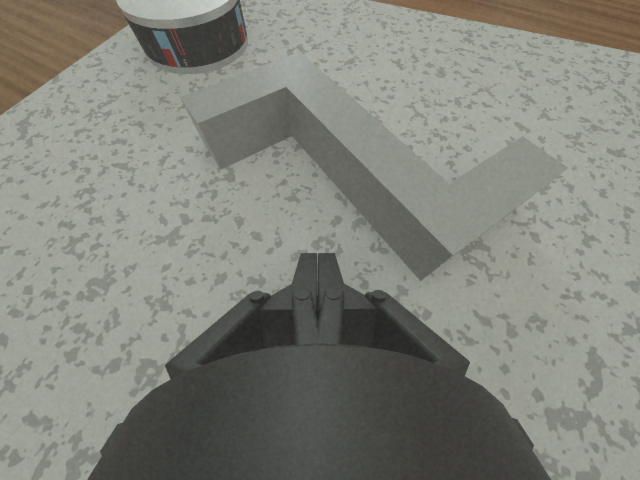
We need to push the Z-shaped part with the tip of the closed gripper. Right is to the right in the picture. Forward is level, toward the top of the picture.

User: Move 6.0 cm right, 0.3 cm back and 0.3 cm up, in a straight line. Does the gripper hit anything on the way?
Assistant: Yes

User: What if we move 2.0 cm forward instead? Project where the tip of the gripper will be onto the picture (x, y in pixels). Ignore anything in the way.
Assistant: [317, 231]

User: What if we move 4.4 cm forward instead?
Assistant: [318, 192]
